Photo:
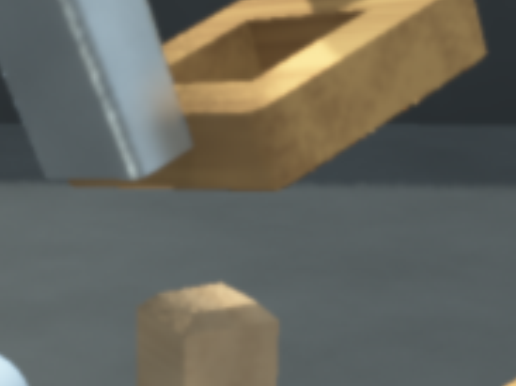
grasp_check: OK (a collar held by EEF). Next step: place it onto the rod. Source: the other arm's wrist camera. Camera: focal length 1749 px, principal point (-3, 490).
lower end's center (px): (271, 122)
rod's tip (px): (207, 297)
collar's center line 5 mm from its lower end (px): (258, 76)
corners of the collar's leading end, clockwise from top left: (63, 187), (264, 65), (493, 52), (280, 193)
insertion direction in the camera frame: [0.03, 0.91, 0.40]
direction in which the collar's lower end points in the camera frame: [0.34, 0.84, 0.41]
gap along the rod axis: 0.0206 m
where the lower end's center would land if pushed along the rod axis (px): (265, 313)
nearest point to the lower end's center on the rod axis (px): (210, 111)
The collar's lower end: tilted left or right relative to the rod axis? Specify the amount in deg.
right, 17°
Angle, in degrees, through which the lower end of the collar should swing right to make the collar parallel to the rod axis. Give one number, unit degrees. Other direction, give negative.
-17
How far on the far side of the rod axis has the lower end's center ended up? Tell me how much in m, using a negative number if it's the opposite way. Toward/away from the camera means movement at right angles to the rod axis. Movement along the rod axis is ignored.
-0.0055
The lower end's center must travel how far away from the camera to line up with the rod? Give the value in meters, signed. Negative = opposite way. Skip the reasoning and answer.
0.0055
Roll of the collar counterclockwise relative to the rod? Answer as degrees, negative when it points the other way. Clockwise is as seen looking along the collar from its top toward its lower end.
16
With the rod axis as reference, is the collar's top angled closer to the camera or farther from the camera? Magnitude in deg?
closer, 5°
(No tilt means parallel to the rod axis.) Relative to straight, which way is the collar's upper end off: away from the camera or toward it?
Its upper end is off toward the camera.
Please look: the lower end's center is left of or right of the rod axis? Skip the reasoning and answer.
right
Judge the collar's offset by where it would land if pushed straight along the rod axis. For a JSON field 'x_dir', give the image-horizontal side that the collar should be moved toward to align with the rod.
left
